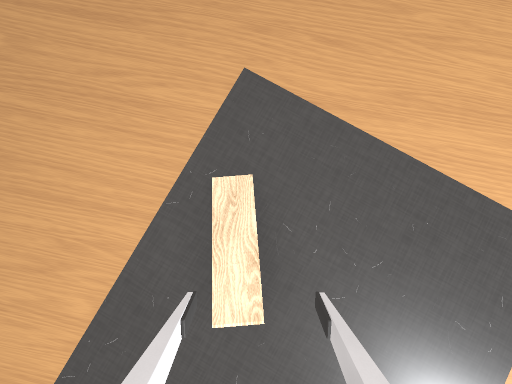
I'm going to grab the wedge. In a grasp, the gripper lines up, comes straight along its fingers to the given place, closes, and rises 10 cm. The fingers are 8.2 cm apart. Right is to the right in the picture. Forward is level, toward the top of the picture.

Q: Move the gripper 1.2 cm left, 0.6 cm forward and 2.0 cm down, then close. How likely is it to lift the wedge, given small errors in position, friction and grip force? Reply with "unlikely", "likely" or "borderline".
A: likely
